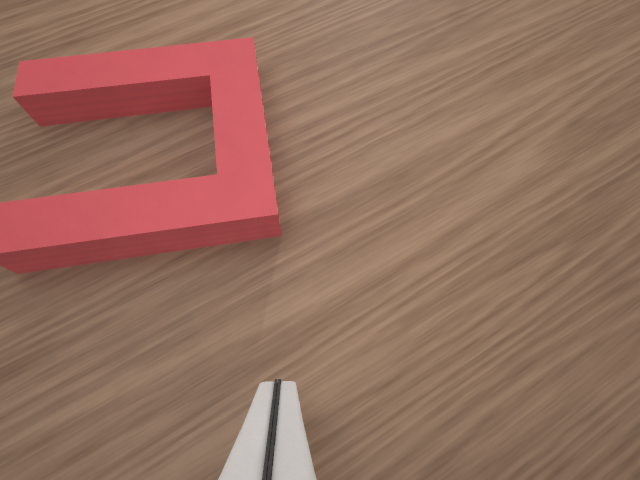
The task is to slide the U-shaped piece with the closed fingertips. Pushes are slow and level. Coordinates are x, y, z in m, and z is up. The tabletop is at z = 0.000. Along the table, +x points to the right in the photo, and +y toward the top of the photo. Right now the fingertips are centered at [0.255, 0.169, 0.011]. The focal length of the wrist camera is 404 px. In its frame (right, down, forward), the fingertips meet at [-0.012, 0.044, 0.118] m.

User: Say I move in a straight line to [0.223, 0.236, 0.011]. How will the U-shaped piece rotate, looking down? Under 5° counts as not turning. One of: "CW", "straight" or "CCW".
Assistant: straight

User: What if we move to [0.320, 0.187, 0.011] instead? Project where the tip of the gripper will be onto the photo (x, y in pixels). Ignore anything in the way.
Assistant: [488, 330]
